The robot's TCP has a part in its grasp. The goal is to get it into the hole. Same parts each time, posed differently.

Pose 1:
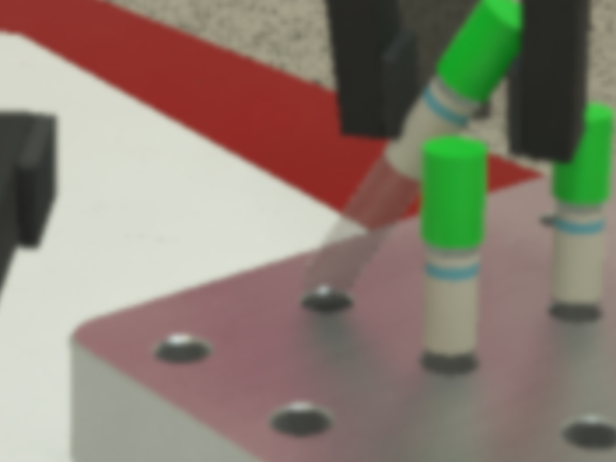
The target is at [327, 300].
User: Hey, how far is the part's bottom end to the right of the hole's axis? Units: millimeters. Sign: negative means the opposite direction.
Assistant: -2.1

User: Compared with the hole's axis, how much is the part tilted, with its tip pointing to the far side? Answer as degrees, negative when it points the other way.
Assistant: 14.4

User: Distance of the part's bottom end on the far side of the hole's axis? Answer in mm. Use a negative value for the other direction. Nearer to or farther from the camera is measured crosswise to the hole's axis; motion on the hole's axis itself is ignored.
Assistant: -0.2

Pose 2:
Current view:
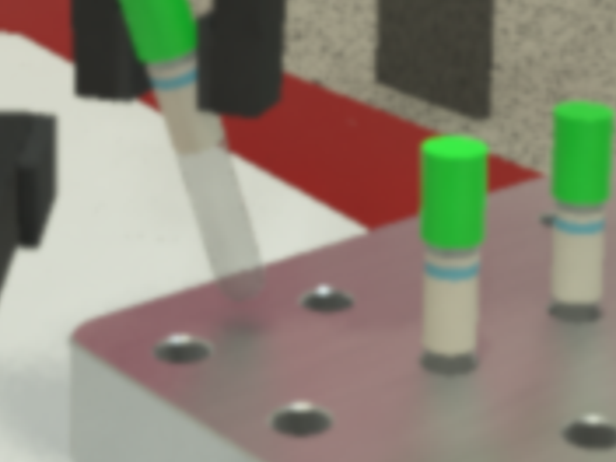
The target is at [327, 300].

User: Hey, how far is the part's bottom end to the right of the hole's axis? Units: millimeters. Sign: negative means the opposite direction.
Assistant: -13.3

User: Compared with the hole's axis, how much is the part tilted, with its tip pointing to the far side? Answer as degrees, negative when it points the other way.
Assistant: 12.3

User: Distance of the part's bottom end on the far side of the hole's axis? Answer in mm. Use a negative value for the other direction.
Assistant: -2.6

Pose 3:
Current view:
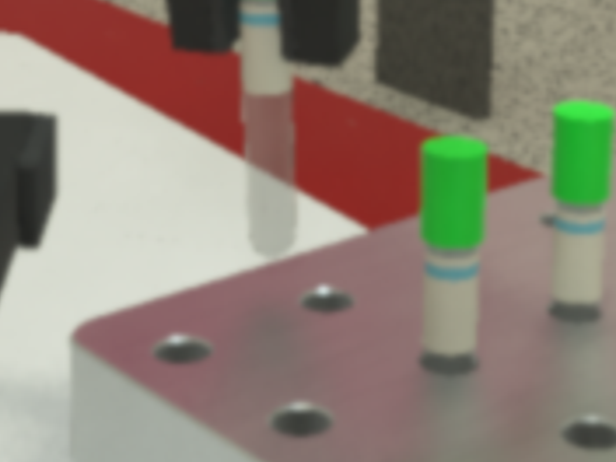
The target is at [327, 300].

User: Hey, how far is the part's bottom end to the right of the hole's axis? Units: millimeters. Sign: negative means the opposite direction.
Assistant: -9.2

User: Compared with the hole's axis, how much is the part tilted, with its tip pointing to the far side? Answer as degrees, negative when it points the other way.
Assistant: 3.4

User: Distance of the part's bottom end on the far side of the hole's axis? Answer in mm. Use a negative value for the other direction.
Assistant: 7.6

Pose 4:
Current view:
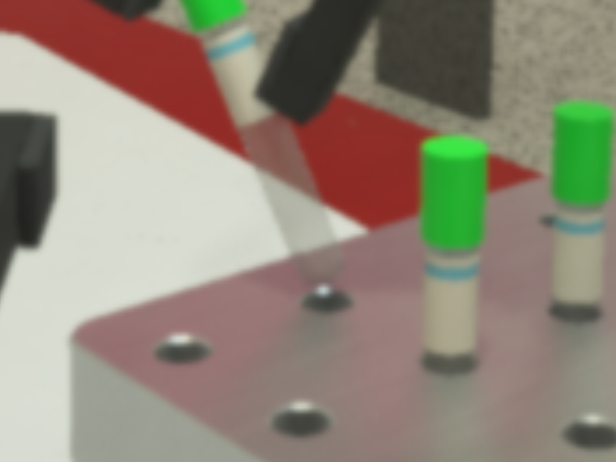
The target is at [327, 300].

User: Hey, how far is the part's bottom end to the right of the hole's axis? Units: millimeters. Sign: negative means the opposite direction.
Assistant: 0.2

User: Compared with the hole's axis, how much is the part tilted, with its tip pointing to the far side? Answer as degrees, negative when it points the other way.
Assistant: -9.2

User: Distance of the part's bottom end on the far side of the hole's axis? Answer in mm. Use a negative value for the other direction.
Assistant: 1.4

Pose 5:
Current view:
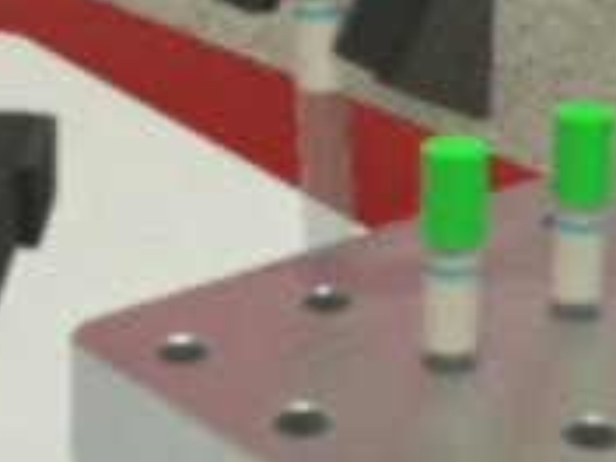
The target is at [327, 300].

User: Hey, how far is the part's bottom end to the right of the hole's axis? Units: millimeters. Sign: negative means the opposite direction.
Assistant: 0.4

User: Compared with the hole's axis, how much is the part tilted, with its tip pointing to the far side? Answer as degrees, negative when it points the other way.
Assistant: -1.2

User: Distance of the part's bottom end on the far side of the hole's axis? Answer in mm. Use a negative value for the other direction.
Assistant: 1.3

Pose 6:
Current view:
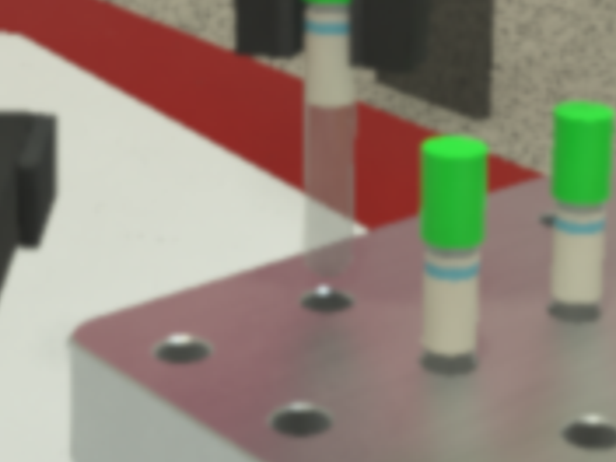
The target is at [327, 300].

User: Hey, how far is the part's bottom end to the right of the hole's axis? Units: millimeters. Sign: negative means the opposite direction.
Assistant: 0.0

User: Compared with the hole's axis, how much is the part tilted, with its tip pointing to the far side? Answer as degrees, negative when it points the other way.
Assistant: 0.0

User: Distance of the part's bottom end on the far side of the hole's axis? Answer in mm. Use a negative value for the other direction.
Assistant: 0.0

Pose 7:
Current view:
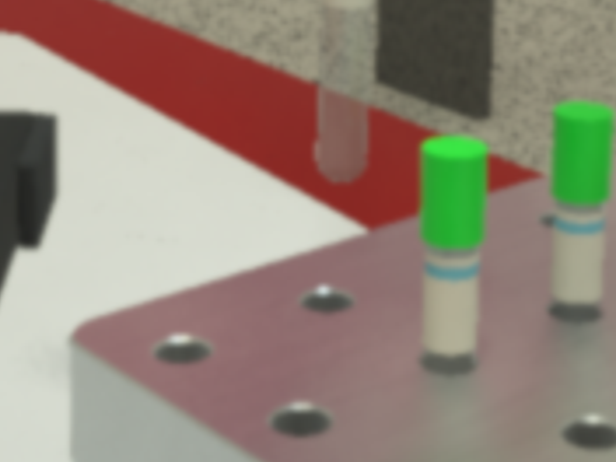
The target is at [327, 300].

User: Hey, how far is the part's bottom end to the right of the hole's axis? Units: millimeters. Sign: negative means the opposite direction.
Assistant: 2.0

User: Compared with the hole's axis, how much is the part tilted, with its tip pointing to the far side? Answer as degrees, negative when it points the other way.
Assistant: 0.4

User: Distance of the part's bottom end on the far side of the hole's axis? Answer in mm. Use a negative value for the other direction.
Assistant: 2.0

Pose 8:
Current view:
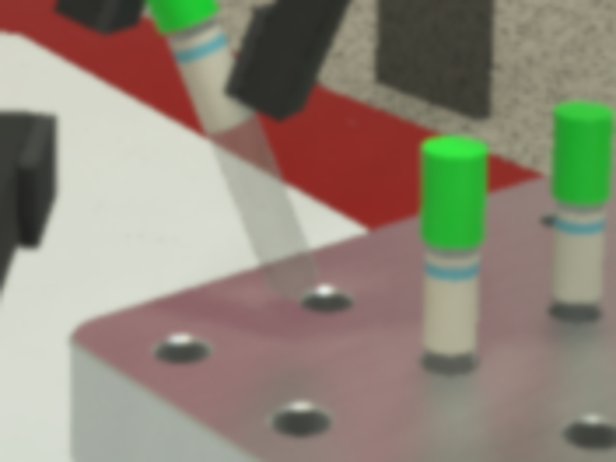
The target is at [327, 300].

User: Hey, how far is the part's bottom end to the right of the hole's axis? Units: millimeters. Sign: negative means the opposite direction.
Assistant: -4.4

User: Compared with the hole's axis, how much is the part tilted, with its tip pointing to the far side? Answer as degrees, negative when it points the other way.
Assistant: -1.3

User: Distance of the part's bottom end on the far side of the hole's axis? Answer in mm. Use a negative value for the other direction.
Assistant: -13.2
